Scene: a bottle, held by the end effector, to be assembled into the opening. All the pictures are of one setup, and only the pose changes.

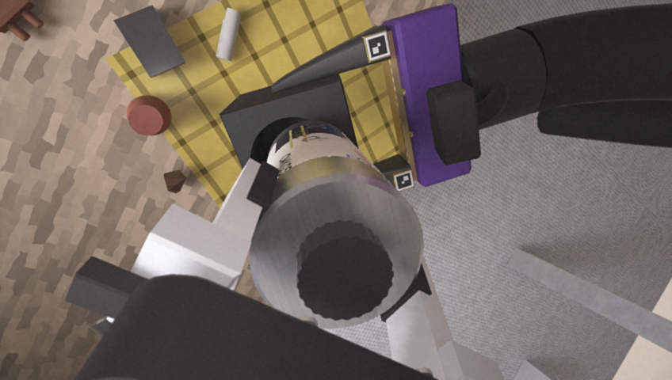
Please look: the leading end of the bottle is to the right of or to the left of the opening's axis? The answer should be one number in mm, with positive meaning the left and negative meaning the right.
-12.1
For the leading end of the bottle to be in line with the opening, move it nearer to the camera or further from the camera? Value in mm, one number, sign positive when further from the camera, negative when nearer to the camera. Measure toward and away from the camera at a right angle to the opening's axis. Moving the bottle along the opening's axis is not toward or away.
+1.8
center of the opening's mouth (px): (295, 161)

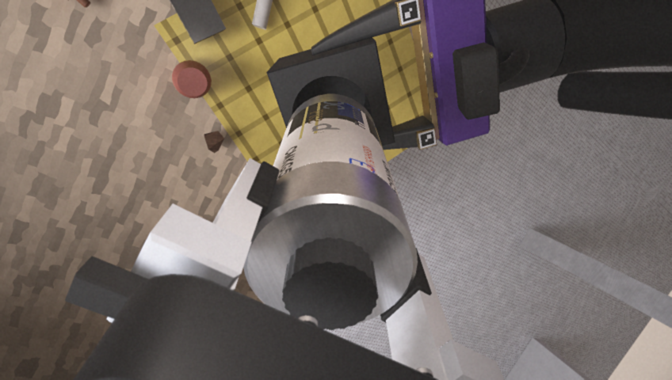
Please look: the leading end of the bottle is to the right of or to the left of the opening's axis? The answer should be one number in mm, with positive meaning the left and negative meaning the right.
0.0
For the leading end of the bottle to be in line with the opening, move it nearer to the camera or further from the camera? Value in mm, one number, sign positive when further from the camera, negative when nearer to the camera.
0.0
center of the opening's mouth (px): (331, 116)
